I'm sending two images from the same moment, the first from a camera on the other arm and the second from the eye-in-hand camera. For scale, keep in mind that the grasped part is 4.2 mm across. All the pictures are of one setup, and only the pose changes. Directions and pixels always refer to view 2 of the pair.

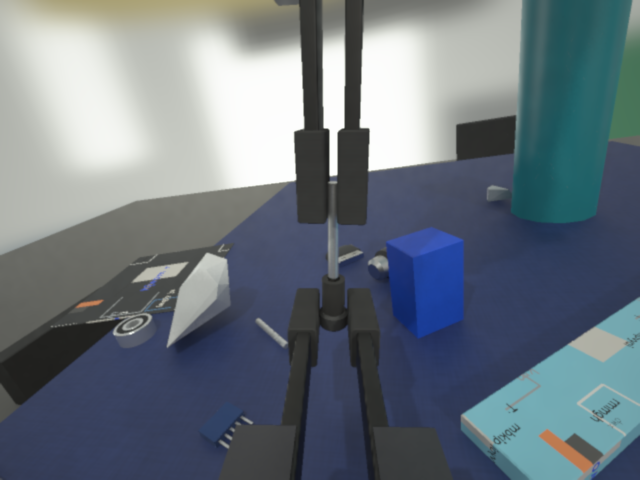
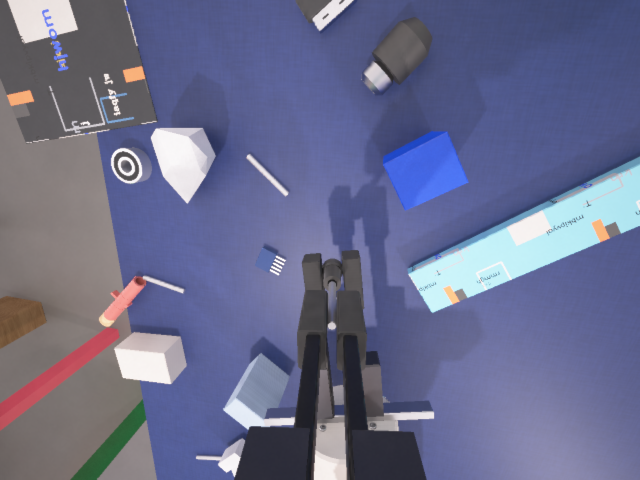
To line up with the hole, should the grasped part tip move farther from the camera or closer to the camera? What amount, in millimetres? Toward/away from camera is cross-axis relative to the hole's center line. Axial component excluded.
0.0 mm
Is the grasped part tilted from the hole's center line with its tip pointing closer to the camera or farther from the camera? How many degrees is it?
0°
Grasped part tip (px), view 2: (332, 284)
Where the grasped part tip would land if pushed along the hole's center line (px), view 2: (332, 283)

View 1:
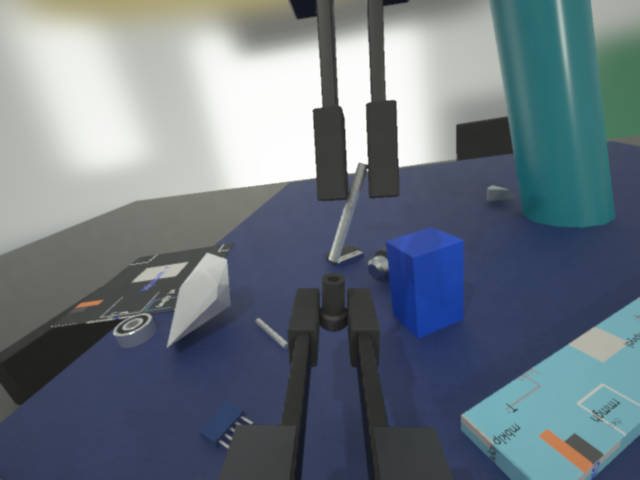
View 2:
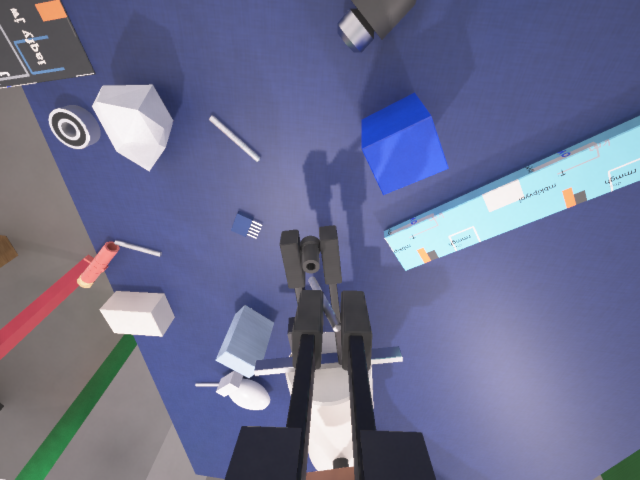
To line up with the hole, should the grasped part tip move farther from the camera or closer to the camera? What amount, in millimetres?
1.6 mm closer
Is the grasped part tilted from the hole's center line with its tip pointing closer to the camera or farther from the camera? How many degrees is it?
7° farther
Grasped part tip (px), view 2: (311, 279)
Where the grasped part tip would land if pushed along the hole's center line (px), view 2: (311, 268)

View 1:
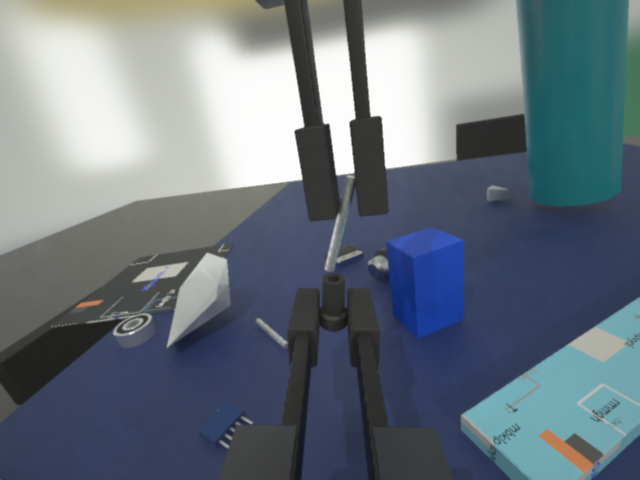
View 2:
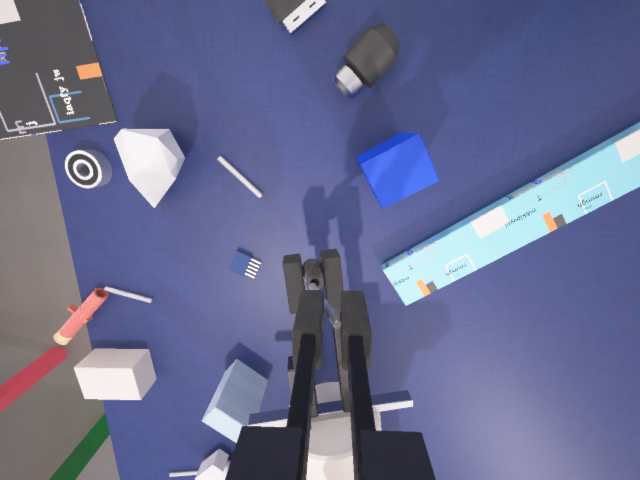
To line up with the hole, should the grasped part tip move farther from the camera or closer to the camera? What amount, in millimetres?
0.6 mm farther
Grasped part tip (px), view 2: (312, 285)
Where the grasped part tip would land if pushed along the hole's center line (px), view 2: (311, 282)

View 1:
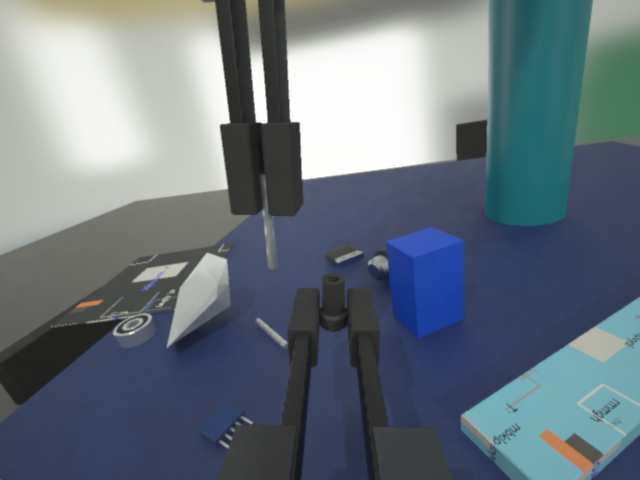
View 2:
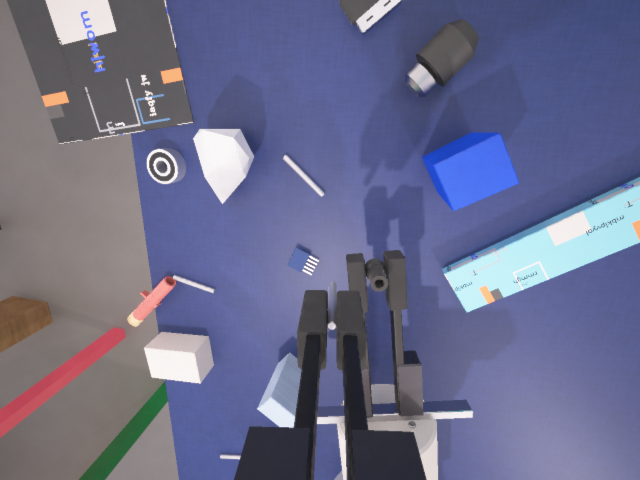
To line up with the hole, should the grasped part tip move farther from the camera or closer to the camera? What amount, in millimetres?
5.2 mm farther
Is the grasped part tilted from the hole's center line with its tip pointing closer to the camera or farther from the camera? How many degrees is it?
0°
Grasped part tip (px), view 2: (332, 284)
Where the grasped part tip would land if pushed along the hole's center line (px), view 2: (332, 281)
